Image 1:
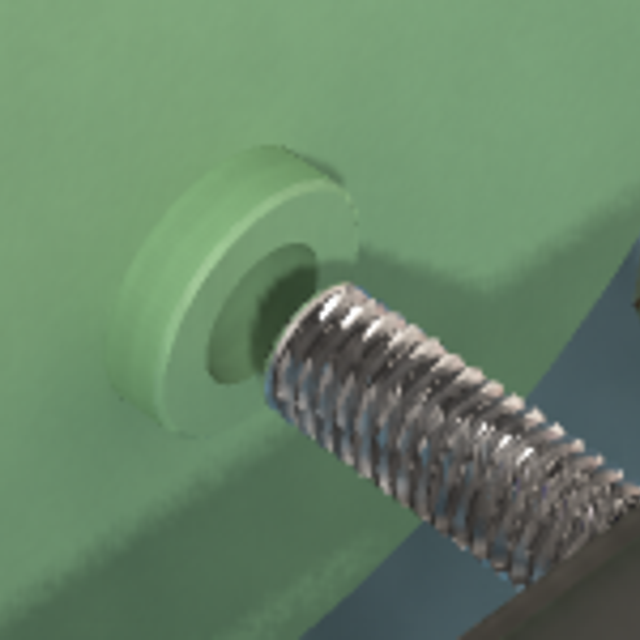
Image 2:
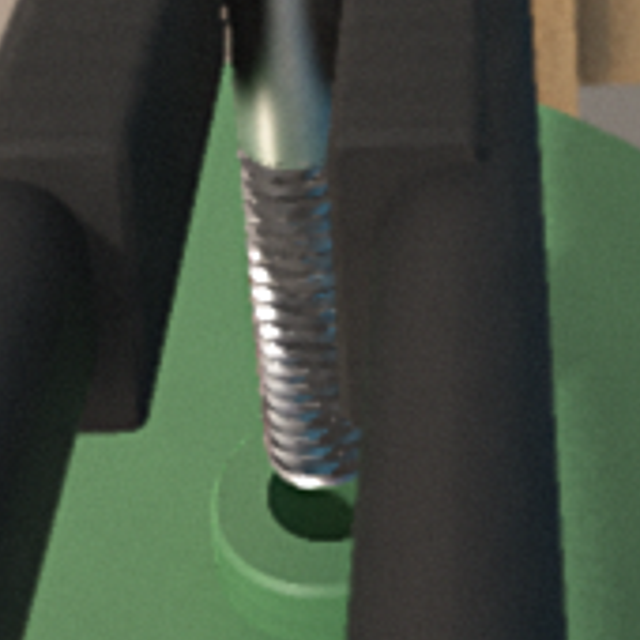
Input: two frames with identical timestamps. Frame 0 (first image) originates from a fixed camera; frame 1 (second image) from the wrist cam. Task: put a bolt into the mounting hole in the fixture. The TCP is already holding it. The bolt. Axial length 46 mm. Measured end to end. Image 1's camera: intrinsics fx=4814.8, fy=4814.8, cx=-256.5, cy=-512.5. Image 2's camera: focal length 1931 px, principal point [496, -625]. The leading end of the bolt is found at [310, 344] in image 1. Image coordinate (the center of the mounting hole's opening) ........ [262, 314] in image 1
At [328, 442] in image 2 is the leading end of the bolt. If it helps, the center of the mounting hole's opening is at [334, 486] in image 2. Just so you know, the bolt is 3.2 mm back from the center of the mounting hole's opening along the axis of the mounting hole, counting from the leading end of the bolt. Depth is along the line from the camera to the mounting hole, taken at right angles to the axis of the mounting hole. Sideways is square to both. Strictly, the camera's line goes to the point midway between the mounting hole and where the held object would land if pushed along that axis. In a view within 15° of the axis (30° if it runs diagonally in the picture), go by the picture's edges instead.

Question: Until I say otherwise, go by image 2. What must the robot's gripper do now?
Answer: It's lined up and straight, so push it straight in.
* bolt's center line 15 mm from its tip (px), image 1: [534, 504]
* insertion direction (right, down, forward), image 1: [-0.67, -0.42, 0.61]
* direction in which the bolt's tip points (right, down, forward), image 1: [-0.67, -0.42, 0.61]
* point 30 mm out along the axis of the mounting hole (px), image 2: [300, 64]
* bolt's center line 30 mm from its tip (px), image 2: [293, 16]
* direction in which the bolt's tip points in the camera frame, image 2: [0.05, 0.97, 0.24]
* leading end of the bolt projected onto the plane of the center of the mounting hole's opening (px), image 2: [332, 485]
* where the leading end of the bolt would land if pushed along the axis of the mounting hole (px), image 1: [263, 311]
